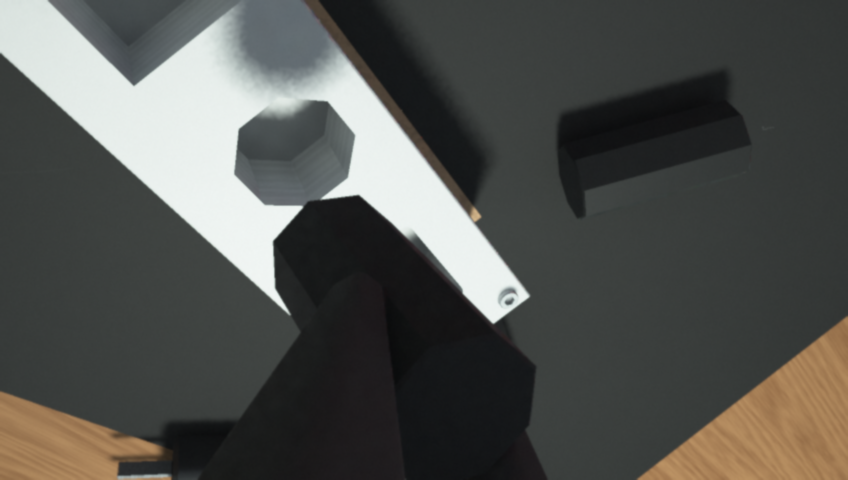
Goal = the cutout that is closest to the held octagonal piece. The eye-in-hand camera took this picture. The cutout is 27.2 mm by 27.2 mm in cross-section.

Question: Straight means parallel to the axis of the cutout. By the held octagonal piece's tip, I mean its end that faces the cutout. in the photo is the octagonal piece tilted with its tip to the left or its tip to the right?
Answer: left
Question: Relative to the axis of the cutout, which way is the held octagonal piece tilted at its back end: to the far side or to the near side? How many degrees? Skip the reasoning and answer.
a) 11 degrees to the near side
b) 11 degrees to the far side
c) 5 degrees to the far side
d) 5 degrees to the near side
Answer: d
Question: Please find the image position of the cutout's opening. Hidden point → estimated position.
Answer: (295, 154)
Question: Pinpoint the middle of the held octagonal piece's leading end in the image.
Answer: (333, 254)
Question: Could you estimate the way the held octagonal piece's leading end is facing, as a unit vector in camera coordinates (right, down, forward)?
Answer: [-0.41, -0.39, 0.83]
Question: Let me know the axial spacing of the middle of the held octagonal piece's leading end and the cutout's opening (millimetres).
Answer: 42.5 mm
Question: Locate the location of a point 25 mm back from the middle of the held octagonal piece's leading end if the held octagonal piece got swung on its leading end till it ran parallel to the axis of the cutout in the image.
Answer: (370, 334)
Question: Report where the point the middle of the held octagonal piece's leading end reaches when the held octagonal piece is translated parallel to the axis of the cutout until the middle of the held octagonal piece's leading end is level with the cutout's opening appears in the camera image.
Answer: (289, 156)
